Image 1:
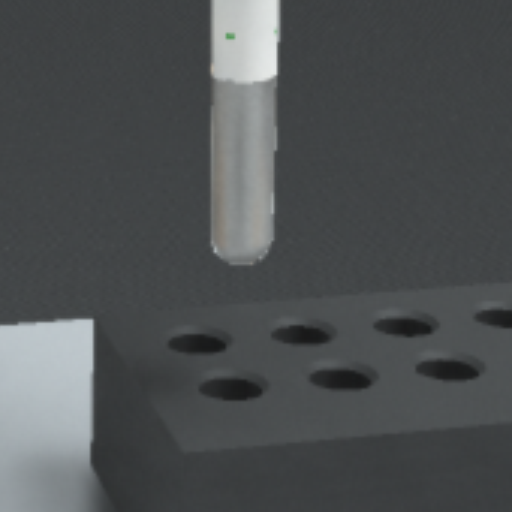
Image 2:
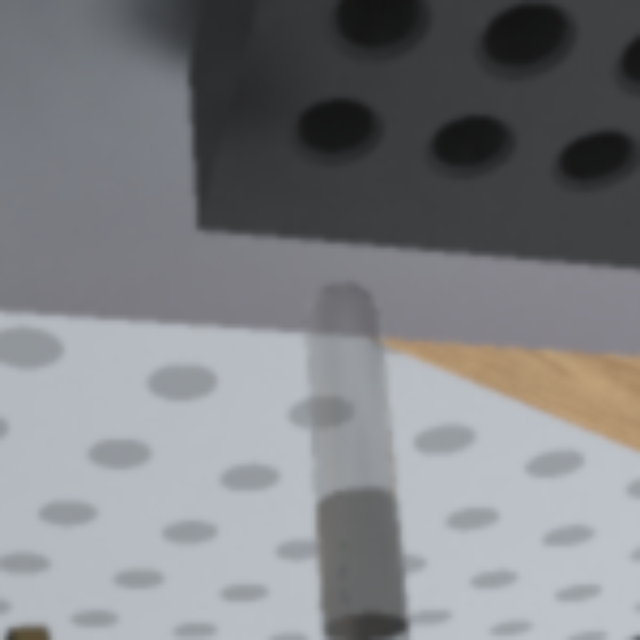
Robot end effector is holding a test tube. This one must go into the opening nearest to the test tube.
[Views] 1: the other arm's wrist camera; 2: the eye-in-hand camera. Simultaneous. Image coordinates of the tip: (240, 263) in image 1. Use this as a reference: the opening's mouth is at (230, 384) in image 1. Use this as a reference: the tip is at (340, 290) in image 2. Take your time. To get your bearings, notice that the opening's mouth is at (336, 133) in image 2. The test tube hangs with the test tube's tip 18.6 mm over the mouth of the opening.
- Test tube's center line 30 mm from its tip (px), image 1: (244, 36)
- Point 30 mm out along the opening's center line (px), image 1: (242, 172)
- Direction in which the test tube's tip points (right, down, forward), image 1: [0.04, 0.91, 0.40]
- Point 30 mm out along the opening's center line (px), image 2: (363, 369)
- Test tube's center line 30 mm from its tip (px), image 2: (359, 550)
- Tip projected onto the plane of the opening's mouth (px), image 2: (325, 150)
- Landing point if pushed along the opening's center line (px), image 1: (233, 393)

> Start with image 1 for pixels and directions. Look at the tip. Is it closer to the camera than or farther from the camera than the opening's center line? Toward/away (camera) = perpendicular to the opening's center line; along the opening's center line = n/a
Closer

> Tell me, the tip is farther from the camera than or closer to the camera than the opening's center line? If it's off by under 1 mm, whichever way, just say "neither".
Closer

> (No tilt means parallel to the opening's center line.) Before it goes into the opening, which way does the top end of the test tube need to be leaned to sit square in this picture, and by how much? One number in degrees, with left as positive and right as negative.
-2°
